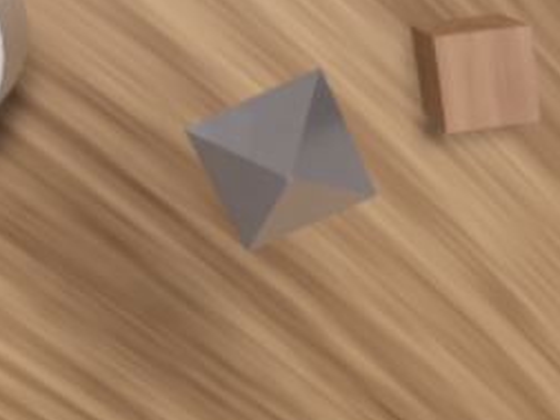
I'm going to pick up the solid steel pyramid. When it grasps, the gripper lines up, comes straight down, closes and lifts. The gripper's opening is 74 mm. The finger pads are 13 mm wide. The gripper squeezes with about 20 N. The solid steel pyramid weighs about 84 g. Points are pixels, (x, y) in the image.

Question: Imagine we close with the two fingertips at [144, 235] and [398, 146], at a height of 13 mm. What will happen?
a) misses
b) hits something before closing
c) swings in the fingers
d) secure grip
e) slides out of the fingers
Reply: e
